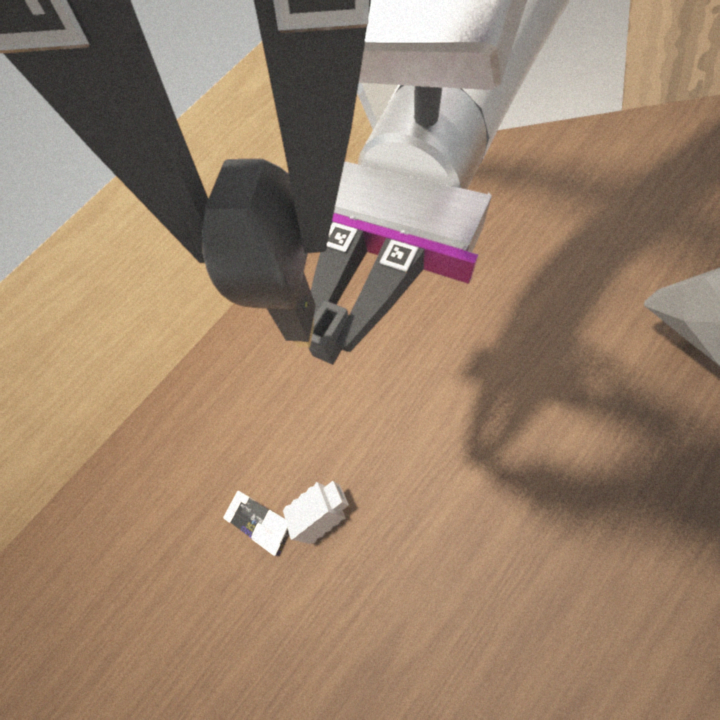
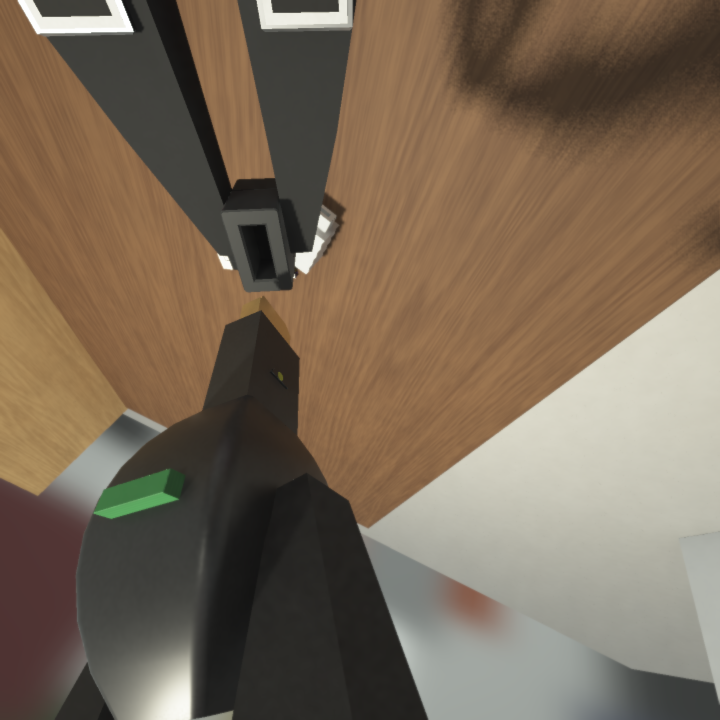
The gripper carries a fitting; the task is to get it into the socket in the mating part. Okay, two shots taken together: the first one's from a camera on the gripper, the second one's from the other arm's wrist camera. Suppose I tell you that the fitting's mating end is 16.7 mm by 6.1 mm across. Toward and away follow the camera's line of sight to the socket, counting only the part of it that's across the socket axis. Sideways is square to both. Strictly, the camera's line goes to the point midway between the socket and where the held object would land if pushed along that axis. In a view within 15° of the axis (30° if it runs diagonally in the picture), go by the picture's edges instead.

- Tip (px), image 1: [307, 336]
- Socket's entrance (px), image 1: [324, 322]
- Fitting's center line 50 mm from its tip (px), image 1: [277, 272]
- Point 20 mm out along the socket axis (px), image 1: [316, 301]
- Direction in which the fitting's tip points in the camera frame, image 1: [0.09, 0.41, 0.91]
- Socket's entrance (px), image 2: [259, 255]
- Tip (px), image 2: [268, 313]
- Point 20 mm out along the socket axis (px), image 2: [250, 294]
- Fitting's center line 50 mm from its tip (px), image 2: [249, 458]
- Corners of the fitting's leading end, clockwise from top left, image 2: [250, 301], [263, 295], [285, 324], [273, 329]
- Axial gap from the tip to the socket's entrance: 9 mm
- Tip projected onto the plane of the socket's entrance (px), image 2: [271, 296]
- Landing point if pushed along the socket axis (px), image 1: [311, 344]
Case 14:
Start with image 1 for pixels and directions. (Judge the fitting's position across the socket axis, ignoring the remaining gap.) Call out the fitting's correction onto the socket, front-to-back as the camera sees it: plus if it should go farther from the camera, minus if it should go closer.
+10 mm
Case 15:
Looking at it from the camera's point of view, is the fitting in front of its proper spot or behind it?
front
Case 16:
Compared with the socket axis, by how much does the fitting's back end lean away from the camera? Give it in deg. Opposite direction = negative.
-1
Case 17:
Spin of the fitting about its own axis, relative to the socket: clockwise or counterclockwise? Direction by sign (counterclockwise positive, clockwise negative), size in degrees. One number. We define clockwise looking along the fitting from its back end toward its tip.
+21
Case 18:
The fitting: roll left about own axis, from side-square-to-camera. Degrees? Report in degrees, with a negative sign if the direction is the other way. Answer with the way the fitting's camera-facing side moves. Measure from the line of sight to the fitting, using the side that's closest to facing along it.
+31
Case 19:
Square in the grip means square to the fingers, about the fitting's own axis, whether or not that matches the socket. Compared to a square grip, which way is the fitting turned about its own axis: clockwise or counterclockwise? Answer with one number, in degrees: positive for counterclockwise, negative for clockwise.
-13
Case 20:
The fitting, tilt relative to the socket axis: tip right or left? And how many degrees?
Left, 1 degree
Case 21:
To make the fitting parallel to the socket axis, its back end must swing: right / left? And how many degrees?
Left, 1 degree
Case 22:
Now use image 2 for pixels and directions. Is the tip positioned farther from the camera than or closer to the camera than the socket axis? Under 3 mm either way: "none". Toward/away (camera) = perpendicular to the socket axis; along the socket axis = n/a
Farther
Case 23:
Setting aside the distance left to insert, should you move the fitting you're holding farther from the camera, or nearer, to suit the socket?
Nearer
